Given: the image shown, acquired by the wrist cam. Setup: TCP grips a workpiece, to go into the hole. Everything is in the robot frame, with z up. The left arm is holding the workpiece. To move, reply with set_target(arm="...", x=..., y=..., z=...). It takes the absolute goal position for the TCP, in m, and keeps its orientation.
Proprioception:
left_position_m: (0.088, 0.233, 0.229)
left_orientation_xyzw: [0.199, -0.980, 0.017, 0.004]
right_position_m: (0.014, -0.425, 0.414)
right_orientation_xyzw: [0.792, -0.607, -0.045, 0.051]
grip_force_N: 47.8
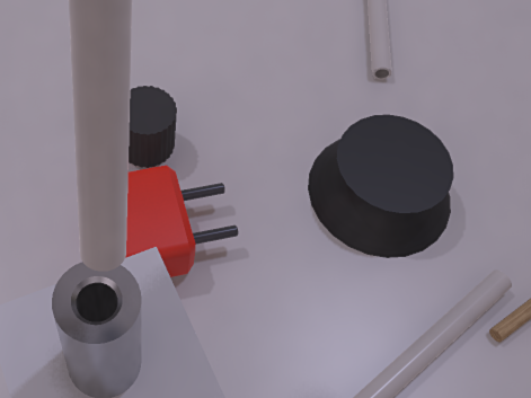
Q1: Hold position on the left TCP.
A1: set_target(arm="left", x=0.088, y=0.233, z=0.229)
